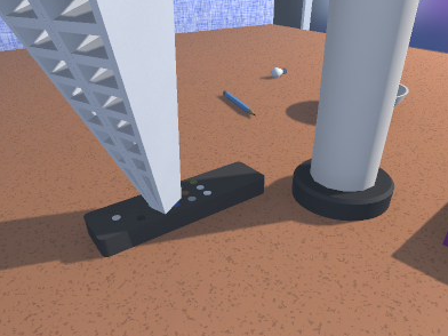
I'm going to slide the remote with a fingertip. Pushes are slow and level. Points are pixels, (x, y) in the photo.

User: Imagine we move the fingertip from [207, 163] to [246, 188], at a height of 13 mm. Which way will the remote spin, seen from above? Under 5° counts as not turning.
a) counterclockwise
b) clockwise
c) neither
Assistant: b
